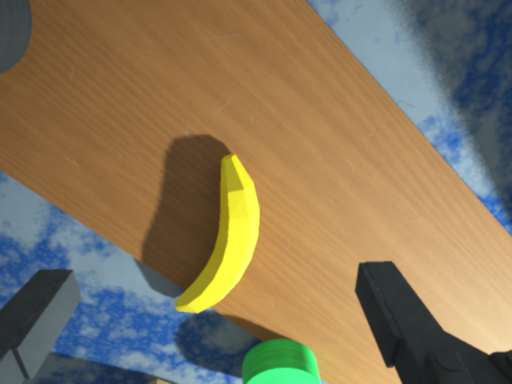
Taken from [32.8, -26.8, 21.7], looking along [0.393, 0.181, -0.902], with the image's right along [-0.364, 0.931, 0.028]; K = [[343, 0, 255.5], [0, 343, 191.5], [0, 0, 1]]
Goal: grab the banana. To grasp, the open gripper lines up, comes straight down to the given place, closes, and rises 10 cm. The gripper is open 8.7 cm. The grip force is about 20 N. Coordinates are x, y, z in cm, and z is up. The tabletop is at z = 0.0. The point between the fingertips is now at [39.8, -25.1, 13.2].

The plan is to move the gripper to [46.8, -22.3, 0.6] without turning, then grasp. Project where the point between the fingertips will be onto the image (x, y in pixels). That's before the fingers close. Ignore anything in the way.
[236, 248]

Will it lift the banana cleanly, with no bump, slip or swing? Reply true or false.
true

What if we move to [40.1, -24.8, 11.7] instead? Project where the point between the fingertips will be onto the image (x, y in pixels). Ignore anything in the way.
[227, 262]

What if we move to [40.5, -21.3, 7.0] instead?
[294, 230]
